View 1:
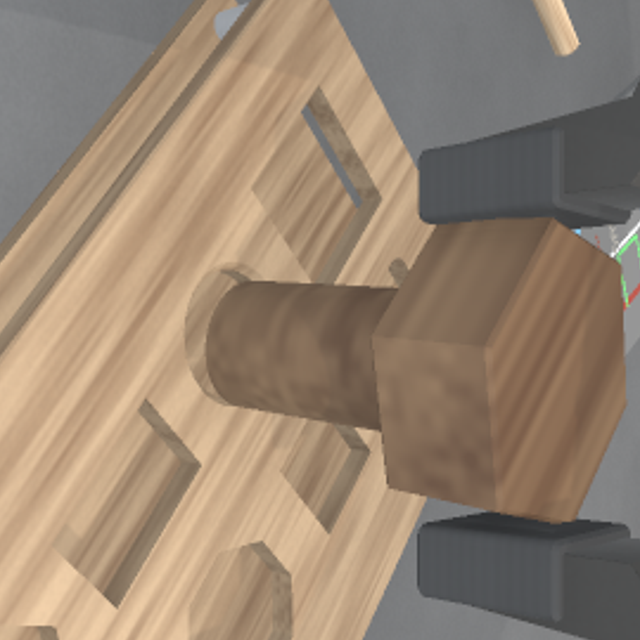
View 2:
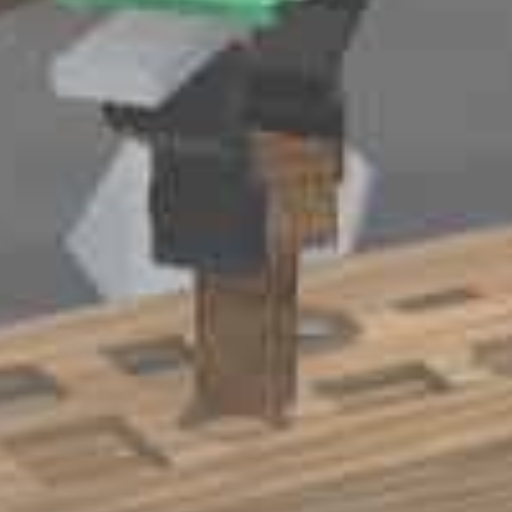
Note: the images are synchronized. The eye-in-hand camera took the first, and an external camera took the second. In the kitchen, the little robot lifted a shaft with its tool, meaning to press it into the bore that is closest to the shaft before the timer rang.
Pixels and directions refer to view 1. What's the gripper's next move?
Swing the shaft's tail end 5° up in the image, pivoting on its tip. Move the shaft 1 mm up in the image and 1 mm away from the camera. Then push it straight in.
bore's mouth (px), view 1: (235, 334)
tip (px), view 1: (249, 344)
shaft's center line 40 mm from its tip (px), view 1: (524, 375)
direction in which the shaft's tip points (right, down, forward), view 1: [-0.67, -0.10, 0.74]
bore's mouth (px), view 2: (235, 418)
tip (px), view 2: (244, 397)
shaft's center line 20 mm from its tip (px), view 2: (246, 288)
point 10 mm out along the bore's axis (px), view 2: (234, 366)
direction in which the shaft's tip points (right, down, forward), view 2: [0.00, 0.99, 0.16]
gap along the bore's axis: 4 mm
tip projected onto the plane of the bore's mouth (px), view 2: (244, 416)
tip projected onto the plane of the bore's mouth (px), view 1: (229, 344)
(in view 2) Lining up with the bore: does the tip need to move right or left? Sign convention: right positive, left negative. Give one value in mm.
-2
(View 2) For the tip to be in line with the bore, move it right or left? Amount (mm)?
left, 2 mm
